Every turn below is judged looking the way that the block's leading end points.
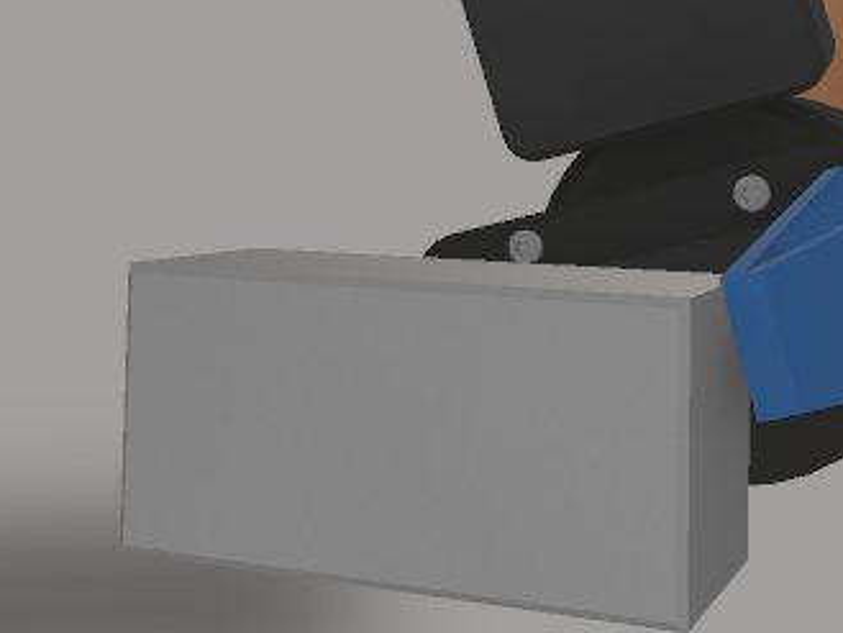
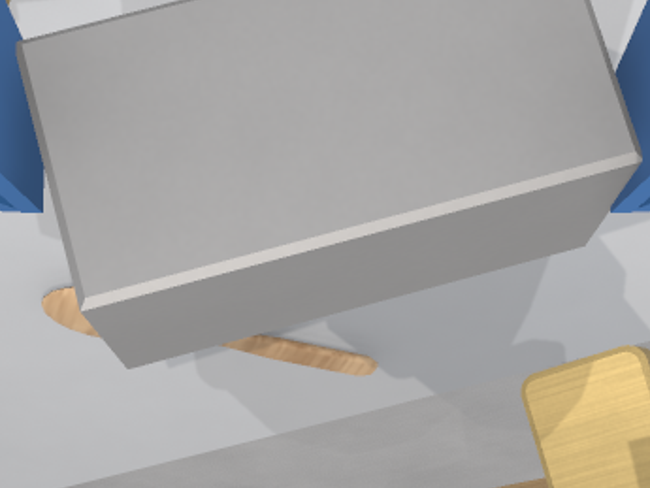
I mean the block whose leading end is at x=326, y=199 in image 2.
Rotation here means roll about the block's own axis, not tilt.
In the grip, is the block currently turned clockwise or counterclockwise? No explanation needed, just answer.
Counterclockwise
